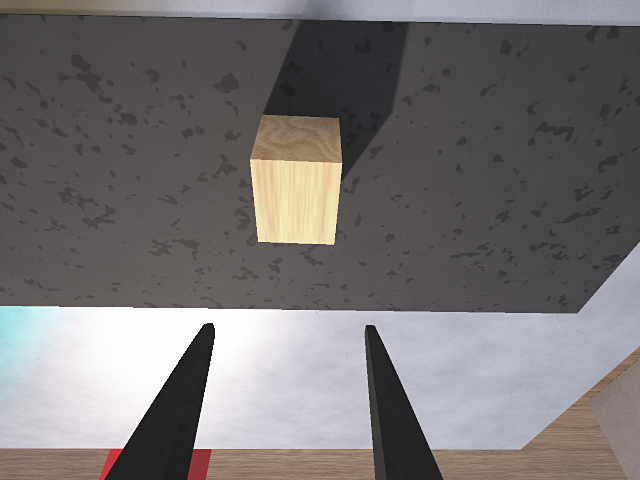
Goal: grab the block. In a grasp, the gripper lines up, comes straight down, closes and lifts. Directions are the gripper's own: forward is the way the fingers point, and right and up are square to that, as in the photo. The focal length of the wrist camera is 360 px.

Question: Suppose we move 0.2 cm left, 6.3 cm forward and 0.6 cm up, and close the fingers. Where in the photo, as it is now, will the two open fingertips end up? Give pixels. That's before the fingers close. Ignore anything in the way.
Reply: (236, 206) and (350, 207)

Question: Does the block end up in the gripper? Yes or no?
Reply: No
